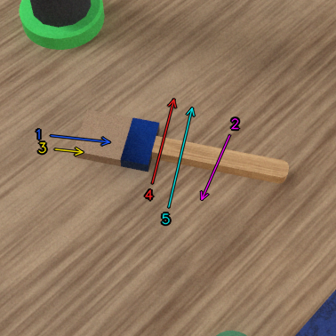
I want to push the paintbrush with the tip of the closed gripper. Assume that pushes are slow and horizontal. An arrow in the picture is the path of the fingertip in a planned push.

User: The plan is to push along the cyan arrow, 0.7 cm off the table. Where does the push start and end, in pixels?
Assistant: From (168, 207) to (192, 108)

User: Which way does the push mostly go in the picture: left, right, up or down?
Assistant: up

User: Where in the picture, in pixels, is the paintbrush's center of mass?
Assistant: (159, 148)

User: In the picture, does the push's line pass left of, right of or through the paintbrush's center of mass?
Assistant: Right of it

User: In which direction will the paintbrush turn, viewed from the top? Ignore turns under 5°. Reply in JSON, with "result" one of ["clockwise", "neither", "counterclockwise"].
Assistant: {"result": "counterclockwise"}
